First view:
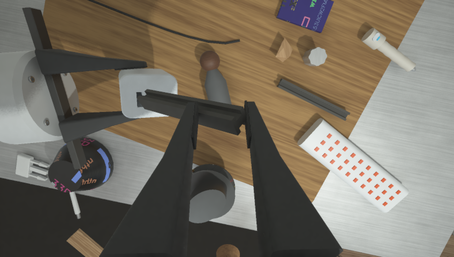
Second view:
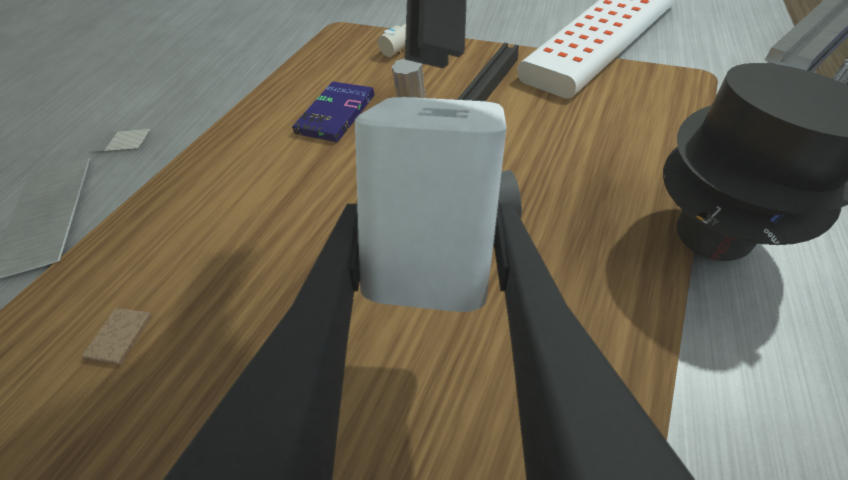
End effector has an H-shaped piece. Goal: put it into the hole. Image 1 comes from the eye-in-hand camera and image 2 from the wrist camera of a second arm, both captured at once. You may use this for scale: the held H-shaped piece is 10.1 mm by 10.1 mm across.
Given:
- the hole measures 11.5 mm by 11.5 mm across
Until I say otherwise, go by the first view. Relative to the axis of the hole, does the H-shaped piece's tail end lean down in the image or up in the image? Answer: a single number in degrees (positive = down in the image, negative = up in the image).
-1
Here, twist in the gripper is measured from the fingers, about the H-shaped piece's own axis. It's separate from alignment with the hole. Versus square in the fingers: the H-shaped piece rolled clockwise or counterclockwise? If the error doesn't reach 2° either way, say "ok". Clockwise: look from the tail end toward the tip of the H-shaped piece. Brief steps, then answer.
Across its tip, its midline runs from (140, 103) to (150, 94)
Square in the fingers, that would run from (139, 100) to (152, 97)
So it's rolled about 29° counterclockwise
Final answer: counterclockwise
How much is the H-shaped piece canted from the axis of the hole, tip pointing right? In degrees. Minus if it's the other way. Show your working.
Tip at (145, 99)
50 mm back along its center line: (193, 110)
If it were straight, that would be at (156, 119)
The difference has a component of 39.2 px right
At about 1.84 px/mm, that's 39.2 / 1.84 = 21.3 mm
Its tail end leans asin(21.3 / 50) = 25° that way, so its tip points left
Final answer: -25
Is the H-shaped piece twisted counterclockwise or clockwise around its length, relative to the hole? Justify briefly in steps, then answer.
Across its tip, its midline runs from (140, 103) to (150, 94)
Matched to the hole, that would run from (139, 99) to (152, 98)
So it's rolled about 32° counterclockwise
Final answer: counterclockwise
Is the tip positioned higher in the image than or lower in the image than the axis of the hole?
higher
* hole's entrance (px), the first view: (144, 99)
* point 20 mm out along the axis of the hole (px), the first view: (148, 105)
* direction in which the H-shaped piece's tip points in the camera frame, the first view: [-0.76, -0.20, 0.62]
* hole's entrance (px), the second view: (444, 112)
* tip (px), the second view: (433, 56)
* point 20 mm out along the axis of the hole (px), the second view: (449, 18)
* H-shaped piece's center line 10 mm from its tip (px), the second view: (435, 12)
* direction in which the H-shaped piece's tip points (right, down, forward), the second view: [-0.04, 1.00, 0.00]
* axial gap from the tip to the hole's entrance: 12.2 mm
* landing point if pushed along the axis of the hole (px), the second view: (431, 112)
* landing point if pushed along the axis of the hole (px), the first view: (144, 95)
